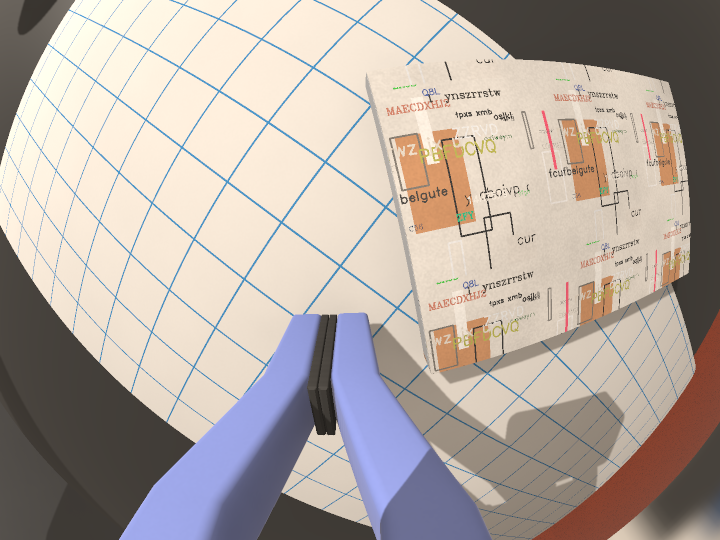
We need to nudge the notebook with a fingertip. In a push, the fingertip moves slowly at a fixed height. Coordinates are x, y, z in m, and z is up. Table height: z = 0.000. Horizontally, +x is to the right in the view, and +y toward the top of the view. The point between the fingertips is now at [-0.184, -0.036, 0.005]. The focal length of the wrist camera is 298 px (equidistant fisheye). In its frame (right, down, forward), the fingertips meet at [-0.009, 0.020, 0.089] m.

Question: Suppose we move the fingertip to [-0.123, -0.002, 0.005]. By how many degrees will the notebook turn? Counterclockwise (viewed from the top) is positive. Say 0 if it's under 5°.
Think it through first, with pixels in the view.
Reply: The push goes from [331, 337] to [528, 230].
In the view, it goes mostly right.
The center of mass is at [590, 192].
The push's line passes through the center of mass.
Pushing right, through the center of mass, slides it with almost no turn.
Answer: 0

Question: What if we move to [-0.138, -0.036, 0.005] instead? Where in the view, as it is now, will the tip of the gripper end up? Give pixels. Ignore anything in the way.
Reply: [476, 333]

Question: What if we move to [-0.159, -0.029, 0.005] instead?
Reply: [412, 316]

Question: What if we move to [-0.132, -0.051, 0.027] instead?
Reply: [510, 411]
